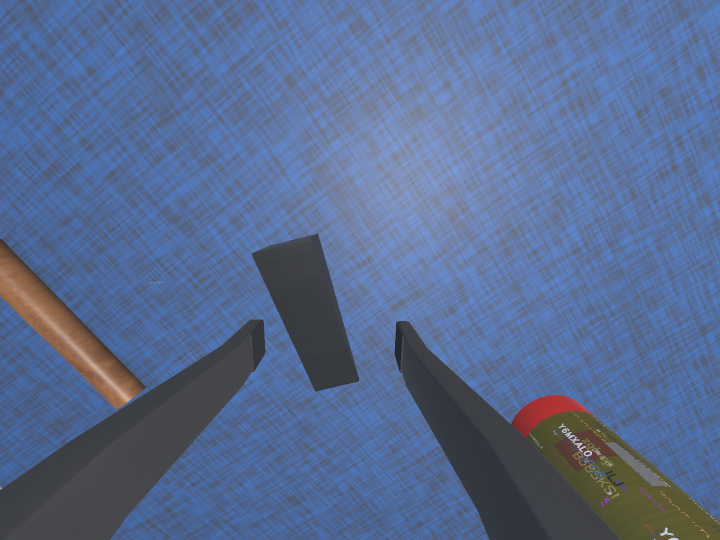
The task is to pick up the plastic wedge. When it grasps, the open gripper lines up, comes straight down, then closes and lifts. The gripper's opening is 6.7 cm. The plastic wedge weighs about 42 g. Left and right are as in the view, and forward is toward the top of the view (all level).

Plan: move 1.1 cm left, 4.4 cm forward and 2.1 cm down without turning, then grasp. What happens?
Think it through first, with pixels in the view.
Open fingertips: [249, 245] and [371, 248]
Their height above the table: 1.0 cm
Way in: clear.
The fingers overlap it by 1.8 cm from their tips.
Width at the pads: 3.1 cm
Once gripped, the pads press on it about 5° from head-on.
Weight: about 42 g
Center of mass: [308, 301], 3.2 cm horizontally from the middle of where it's gripped
The pads can hold that.
Answer: It's held firmly, and lifts cleanly.
